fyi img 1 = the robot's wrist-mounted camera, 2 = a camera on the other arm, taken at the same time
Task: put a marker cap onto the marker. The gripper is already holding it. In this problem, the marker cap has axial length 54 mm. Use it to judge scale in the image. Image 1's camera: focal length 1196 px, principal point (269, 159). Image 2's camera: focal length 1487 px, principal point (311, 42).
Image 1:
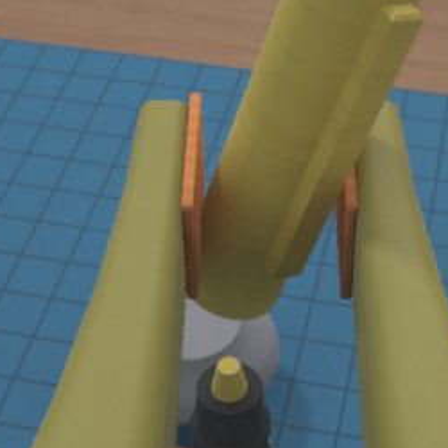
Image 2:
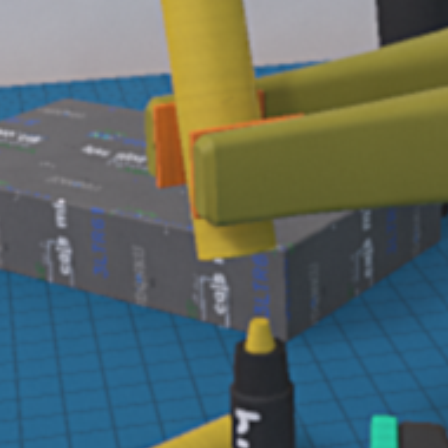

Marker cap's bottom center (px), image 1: (228, 280)
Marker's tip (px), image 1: (228, 365)
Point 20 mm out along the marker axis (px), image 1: (225, 267)
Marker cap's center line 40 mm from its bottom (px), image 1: (326, 53)
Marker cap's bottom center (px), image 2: (238, 253)
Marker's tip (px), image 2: (259, 321)
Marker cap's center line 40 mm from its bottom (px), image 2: (205, 33)
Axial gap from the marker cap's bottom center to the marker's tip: 13.8 mm
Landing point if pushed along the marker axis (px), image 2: (240, 324)
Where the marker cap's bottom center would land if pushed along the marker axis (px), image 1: (231, 346)
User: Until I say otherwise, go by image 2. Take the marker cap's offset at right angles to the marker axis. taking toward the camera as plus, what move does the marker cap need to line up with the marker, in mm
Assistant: -1.1 mm
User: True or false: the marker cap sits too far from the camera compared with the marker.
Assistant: False
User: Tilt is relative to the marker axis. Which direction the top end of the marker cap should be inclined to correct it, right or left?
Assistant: It should be inclined to the right.
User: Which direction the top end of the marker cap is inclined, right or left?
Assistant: It is inclined to the left.
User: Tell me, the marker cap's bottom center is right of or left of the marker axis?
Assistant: Left
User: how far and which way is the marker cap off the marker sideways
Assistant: 3.4 mm left
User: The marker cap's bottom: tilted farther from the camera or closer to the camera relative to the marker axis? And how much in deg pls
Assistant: Closer, 16°
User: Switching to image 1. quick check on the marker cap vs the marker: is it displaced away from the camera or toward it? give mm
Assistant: away from the camera, 3.5 mm
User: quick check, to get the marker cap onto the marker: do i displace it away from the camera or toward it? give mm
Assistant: toward the camera, 3.5 mm
